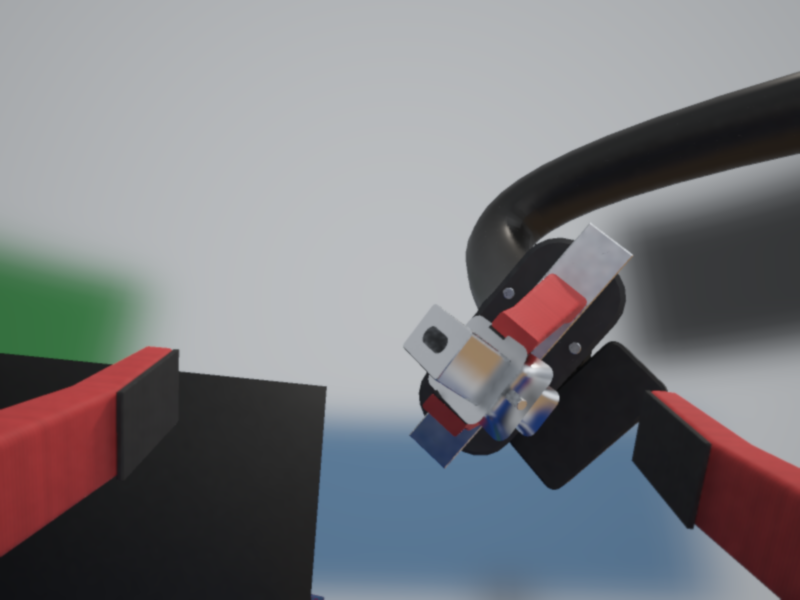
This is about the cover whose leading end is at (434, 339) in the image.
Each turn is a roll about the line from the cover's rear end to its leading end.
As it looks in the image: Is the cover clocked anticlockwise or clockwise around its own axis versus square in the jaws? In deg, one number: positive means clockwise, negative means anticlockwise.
-8
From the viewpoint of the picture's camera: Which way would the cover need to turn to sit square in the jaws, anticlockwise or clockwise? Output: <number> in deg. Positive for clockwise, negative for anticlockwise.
8
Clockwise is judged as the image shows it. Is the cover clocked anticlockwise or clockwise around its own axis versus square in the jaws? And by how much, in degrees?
anticlockwise, 8°
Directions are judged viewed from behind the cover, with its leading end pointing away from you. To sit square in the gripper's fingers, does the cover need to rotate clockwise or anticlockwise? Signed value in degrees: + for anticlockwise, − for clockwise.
8
